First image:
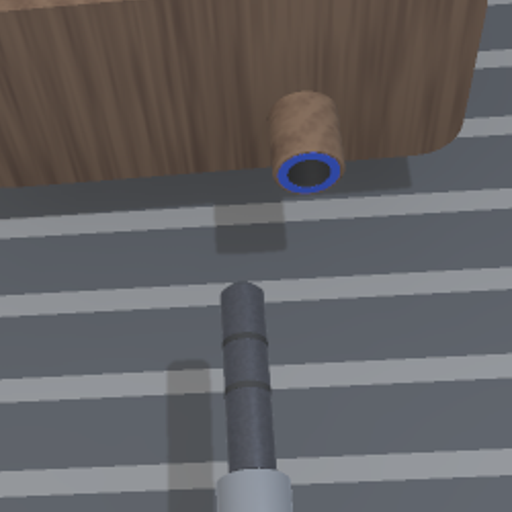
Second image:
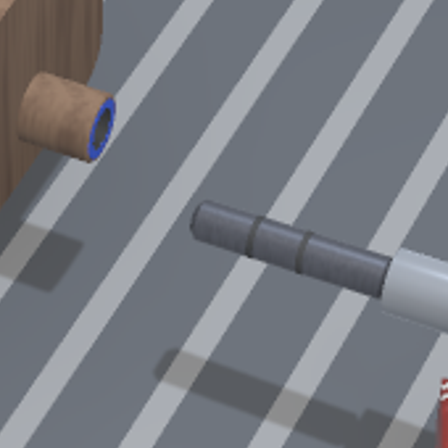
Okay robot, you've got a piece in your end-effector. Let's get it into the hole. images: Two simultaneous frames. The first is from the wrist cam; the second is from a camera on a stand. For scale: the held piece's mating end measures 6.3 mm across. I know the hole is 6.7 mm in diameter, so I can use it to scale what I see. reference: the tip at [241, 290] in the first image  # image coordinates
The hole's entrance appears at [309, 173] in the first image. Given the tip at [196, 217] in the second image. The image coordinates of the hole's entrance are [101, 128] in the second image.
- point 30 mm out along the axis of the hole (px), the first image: [327, 344]
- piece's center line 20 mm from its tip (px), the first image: [249, 414]
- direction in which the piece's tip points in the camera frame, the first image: [-0.03, -0.87, 0.50]
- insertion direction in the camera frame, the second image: [-0.87, -0.26, 0.42]
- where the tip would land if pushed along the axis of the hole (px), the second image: [70, 175]
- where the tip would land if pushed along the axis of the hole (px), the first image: [234, 179]

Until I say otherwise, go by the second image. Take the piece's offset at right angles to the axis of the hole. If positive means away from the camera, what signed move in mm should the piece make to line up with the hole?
+8 mm

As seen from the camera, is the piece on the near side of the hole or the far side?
near
